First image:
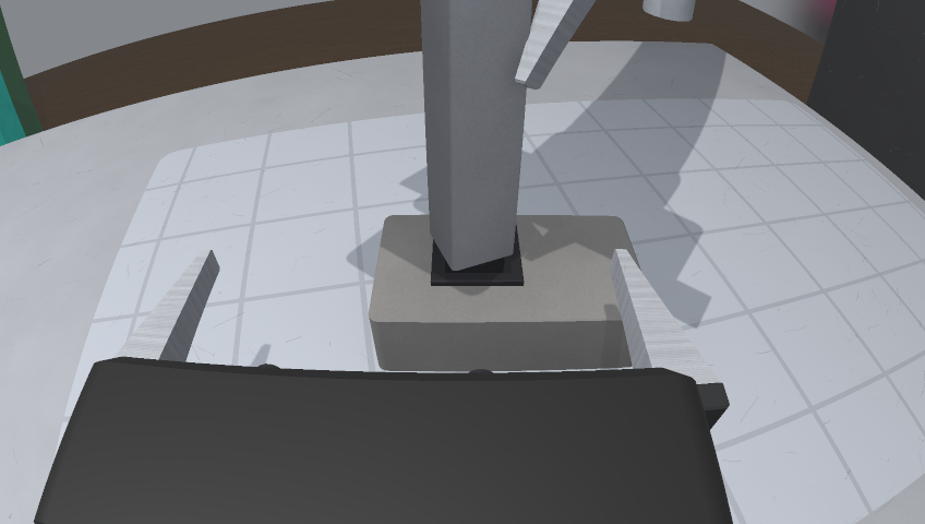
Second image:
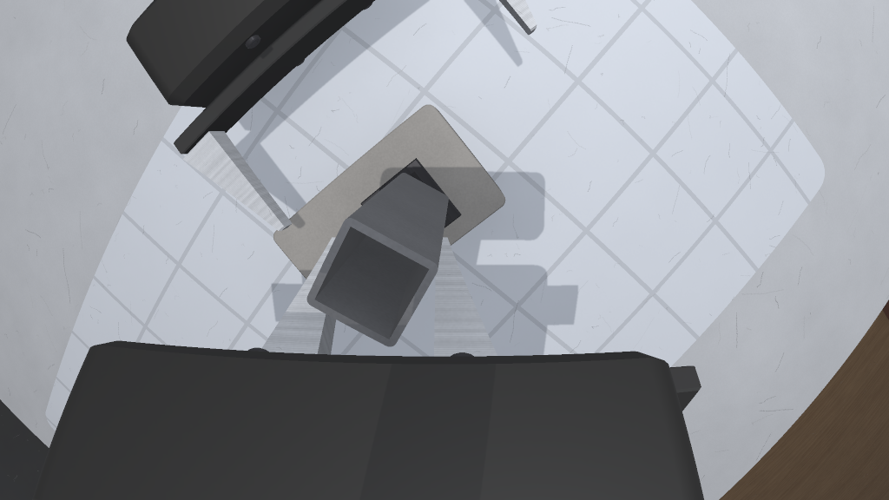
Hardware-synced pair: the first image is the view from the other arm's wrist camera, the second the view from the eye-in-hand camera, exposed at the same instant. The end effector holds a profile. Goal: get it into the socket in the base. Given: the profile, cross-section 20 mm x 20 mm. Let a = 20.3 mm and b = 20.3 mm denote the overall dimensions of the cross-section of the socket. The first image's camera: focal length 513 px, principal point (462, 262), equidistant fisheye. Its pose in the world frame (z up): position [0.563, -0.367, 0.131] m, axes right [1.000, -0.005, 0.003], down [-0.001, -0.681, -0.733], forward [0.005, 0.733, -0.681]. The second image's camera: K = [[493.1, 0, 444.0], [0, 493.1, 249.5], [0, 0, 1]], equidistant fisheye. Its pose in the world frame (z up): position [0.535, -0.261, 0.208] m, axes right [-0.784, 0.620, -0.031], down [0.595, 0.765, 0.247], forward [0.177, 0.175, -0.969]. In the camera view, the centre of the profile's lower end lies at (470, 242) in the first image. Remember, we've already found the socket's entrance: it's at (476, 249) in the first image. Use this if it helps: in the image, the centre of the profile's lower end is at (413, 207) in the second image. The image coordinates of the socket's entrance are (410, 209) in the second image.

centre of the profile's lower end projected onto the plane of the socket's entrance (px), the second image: (414, 206)
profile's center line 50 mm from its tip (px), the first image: (473, 89)
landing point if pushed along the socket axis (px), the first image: (470, 249)
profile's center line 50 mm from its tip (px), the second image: (396, 238)
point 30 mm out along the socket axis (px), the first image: (478, 167)
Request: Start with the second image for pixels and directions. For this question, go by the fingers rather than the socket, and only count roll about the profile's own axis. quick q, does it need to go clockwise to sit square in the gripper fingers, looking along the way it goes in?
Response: no
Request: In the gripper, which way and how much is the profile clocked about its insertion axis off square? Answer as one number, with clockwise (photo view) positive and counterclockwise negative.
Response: 29°
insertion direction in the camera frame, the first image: [0.00, 0.73, 0.68]
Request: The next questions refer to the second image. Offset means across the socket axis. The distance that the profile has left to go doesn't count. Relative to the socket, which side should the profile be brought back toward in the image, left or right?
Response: Left
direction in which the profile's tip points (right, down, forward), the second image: [0.03, -0.25, 0.97]
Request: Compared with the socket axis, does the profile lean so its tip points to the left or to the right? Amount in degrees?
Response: 0°
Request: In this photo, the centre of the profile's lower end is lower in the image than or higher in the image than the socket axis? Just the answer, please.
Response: higher
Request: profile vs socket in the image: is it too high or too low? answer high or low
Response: high
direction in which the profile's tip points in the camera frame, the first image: [0.00, 0.73, 0.68]
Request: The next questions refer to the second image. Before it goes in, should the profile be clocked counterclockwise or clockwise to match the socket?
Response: clockwise
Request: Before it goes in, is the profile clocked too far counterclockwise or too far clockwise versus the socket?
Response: counterclockwise
